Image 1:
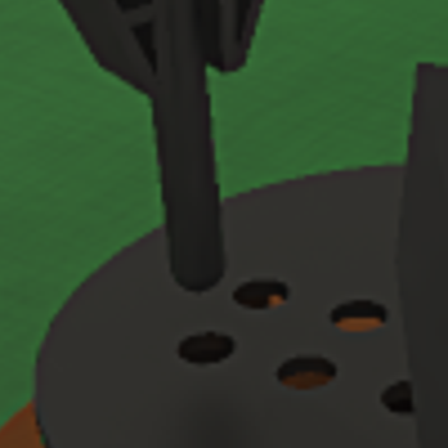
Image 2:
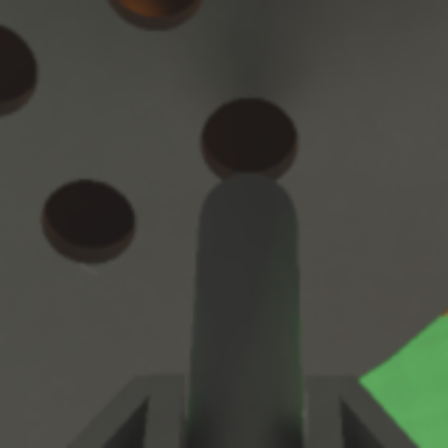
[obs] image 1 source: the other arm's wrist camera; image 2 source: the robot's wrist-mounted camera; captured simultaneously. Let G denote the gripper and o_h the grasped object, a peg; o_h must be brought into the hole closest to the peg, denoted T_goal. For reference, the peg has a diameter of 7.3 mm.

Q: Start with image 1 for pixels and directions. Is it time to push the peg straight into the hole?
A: Yes. It's lined up and straight, so push it straight in.
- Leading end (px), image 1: (200, 288)
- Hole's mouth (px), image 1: (206, 348)
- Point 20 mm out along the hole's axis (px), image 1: (193, 214)
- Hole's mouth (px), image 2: (249, 143)
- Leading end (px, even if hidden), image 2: (248, 199)
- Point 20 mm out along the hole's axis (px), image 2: (247, 273)
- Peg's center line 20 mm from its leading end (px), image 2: (246, 346)
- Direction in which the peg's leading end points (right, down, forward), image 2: [0.02, -0.64, 0.76]
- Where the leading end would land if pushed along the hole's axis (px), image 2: (249, 143)
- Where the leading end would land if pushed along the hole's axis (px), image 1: (206, 348)
